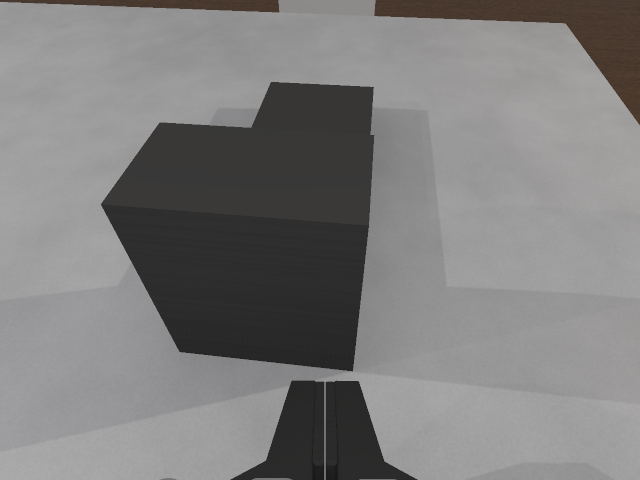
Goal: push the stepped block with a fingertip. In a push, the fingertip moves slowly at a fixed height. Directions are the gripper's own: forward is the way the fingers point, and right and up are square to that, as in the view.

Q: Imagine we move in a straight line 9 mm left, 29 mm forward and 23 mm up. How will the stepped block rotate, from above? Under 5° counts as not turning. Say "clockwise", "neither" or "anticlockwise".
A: neither

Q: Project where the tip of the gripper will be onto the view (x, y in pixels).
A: (294, 294)

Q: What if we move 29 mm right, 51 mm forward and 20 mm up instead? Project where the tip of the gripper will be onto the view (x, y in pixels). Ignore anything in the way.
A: (409, 285)
